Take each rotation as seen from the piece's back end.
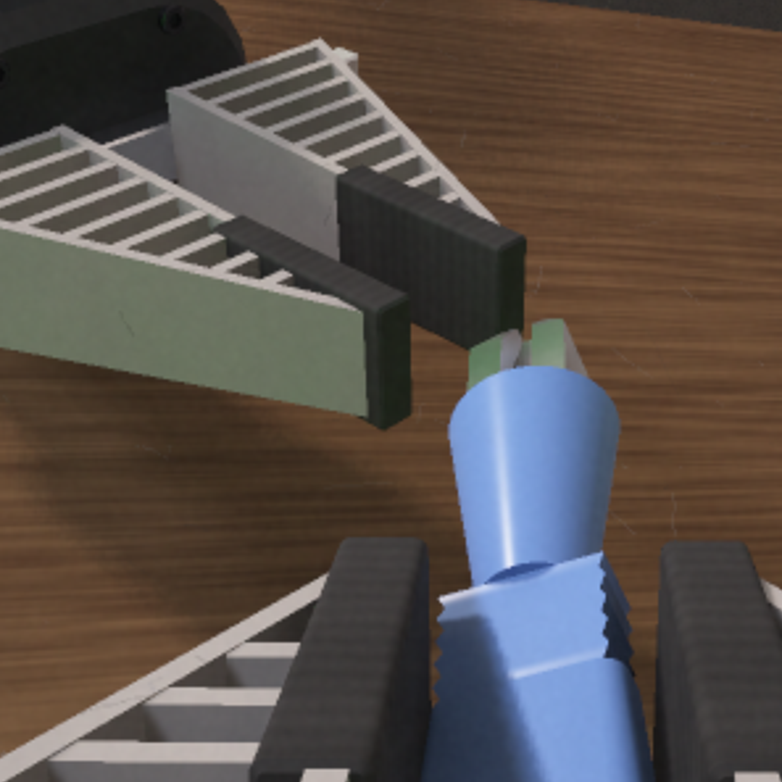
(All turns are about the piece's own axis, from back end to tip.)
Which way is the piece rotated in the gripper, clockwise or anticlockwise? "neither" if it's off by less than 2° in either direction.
Anticlockwise

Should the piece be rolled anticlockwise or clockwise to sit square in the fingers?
Clockwise
